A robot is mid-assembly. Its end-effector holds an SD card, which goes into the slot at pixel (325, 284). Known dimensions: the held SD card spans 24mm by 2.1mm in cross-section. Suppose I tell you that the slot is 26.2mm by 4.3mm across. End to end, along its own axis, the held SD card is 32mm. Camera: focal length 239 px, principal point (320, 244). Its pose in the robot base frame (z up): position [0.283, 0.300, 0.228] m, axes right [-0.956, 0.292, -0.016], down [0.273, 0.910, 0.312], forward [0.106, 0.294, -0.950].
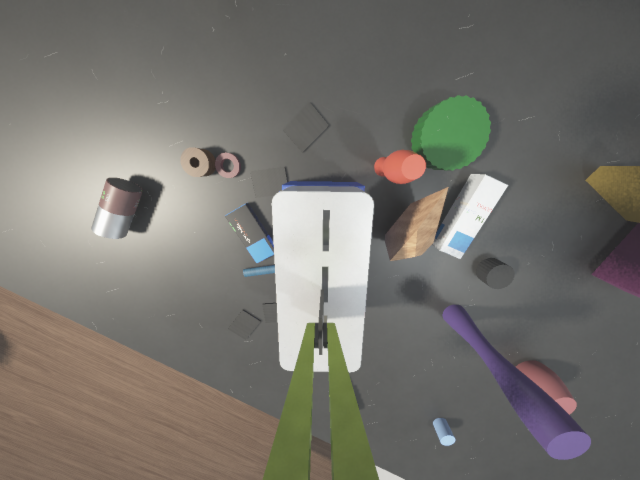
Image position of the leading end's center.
(322, 305)
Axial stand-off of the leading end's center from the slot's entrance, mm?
1.2 mm
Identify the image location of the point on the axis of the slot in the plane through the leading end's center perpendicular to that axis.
(325, 285)
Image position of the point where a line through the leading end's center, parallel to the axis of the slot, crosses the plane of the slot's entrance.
(322, 304)
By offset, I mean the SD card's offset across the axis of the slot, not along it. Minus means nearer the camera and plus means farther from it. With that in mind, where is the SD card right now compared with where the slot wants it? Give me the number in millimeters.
+14.4 mm
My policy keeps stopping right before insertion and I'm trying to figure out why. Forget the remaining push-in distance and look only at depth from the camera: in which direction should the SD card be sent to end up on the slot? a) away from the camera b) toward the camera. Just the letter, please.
b
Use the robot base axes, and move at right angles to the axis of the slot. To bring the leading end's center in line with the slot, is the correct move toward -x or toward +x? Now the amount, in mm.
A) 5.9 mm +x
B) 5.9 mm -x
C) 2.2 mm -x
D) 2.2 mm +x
B
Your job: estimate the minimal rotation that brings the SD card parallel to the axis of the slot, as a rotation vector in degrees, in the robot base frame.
[0, -1, 0]
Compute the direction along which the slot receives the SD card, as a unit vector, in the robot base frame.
[0.00, 0.00, -1.00]
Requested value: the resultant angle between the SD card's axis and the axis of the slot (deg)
1.1
